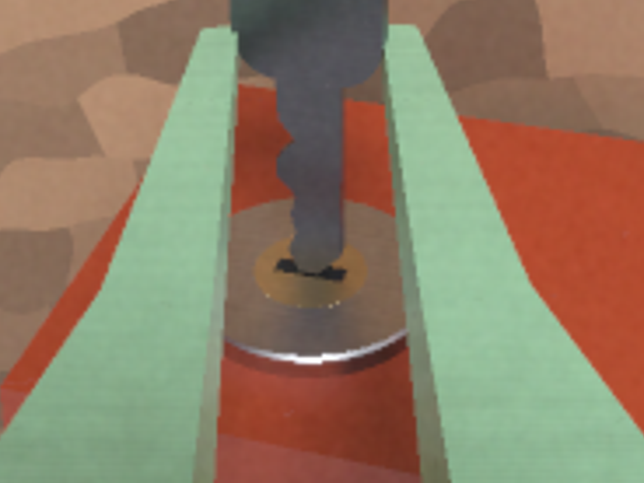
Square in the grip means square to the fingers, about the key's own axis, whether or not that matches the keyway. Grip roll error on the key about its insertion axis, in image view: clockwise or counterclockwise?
clockwise
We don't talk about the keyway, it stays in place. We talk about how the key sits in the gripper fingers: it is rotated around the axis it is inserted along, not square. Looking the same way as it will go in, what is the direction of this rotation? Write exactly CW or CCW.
CW
